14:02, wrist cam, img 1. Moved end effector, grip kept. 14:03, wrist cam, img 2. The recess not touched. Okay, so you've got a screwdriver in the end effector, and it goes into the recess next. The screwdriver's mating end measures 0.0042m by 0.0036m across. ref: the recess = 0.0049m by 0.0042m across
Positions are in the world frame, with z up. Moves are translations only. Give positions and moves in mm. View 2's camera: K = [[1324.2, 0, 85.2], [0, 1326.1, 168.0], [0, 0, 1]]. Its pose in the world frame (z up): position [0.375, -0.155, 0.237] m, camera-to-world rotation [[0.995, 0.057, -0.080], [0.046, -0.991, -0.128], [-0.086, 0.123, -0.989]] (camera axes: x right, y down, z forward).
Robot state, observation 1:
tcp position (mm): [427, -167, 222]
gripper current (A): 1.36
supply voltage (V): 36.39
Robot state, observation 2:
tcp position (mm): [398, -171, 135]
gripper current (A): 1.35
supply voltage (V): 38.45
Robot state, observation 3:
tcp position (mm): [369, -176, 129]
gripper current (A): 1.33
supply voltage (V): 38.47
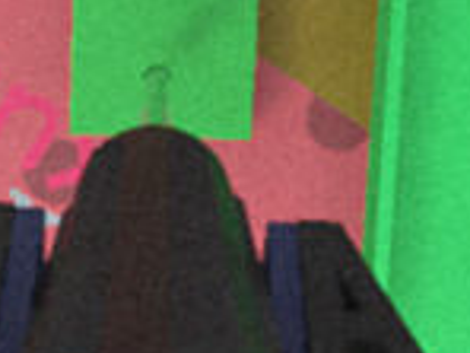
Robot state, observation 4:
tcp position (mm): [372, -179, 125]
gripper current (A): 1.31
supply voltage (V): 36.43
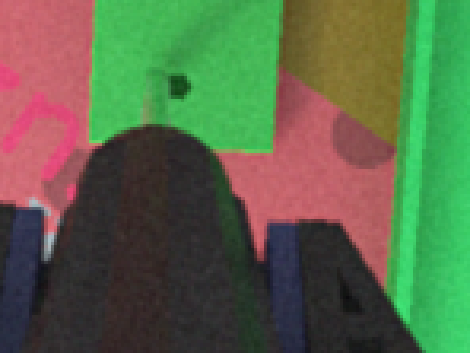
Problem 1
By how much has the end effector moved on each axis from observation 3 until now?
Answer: [3, -3, -4]
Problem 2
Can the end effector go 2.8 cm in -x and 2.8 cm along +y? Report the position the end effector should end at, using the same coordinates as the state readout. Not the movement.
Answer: [344, -151, 125]
